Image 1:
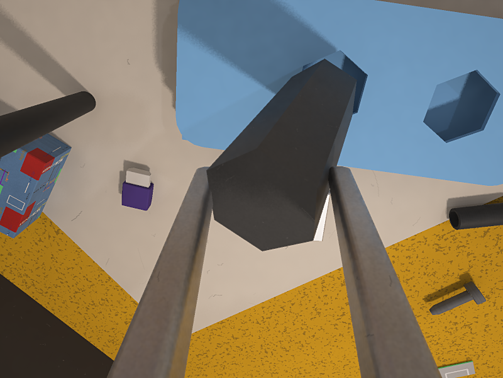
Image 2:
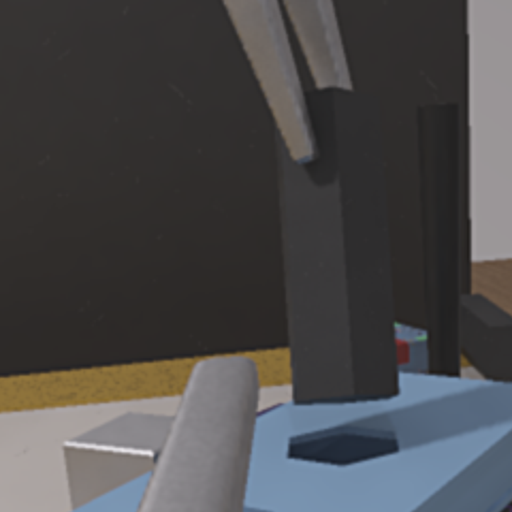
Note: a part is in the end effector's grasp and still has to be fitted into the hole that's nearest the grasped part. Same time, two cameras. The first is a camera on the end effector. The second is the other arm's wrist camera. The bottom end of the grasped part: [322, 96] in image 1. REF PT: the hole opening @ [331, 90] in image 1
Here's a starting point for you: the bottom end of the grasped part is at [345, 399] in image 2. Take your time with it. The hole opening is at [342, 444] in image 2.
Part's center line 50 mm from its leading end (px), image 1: [298, 138]
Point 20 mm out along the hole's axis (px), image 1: [338, 96]
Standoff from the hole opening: 0.013 m
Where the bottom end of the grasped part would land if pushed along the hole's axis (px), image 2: [347, 437]
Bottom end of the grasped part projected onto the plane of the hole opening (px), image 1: [318, 92]
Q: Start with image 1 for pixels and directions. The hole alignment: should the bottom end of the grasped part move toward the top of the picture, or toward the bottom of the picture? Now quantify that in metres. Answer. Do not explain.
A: Up, 0.001 m
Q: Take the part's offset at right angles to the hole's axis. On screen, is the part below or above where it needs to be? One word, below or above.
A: below
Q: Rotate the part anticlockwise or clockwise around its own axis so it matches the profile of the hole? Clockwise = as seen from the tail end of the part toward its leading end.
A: Clockwise
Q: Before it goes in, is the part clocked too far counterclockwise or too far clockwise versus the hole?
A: counterclockwise
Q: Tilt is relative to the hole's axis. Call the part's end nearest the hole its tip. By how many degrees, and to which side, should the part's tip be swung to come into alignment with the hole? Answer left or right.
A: 18.5 degrees, left
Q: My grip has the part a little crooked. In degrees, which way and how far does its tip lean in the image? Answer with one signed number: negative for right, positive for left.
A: -18.5°
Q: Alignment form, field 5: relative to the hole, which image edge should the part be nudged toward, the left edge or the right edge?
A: Right edge
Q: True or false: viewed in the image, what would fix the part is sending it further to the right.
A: True
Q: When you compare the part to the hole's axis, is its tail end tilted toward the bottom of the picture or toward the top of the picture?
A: Down
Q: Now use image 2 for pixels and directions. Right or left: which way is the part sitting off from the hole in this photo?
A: right
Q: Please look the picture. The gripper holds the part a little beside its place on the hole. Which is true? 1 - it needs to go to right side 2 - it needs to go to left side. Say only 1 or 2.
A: 2
